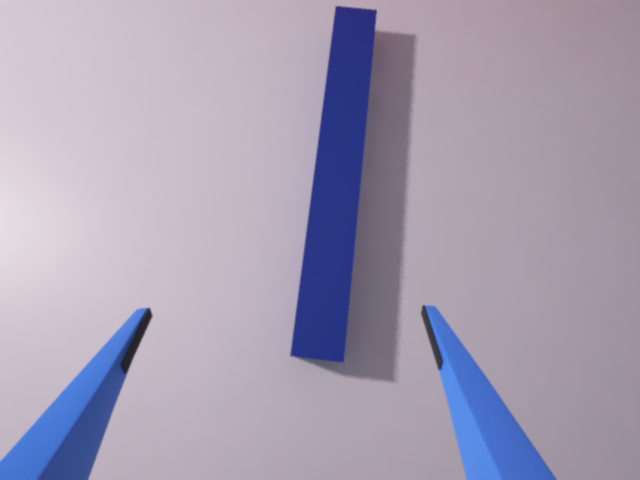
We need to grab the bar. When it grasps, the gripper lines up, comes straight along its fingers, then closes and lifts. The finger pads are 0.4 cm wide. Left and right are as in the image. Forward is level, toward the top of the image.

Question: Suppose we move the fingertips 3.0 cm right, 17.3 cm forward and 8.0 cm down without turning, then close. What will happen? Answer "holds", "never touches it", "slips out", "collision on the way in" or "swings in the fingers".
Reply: holds

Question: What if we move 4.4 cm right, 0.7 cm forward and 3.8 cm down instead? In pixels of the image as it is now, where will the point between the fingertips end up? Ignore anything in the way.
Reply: (392, 304)

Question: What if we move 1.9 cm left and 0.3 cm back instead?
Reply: (231, 318)

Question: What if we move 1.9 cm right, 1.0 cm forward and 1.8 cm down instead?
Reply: (338, 289)

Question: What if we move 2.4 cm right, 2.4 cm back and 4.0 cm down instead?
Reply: (348, 376)
